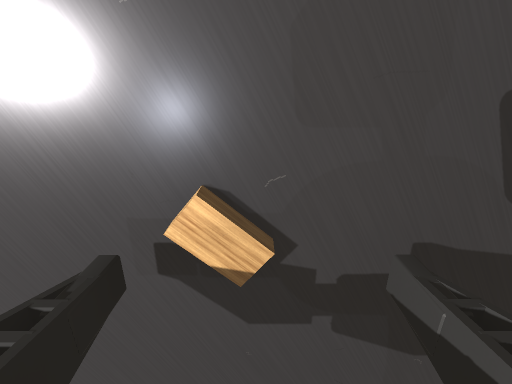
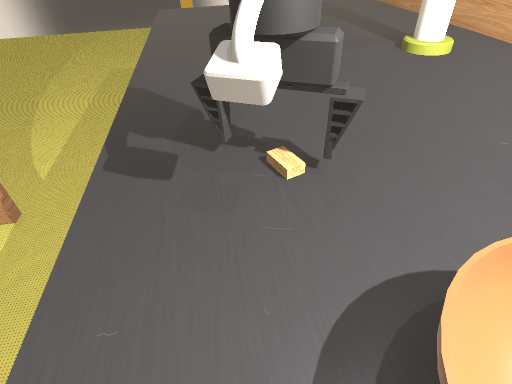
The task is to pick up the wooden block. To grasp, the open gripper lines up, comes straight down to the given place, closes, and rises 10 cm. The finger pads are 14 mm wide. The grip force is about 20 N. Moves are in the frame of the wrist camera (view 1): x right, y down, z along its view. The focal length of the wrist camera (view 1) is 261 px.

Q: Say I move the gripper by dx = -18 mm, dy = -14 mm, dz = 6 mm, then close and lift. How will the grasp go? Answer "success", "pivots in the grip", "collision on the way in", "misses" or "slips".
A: success

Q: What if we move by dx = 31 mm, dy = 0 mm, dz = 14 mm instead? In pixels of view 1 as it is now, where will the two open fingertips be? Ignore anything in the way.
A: (209, 262) and (441, 262)

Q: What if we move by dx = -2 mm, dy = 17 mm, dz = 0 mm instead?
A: (119, 317) and (383, 317)
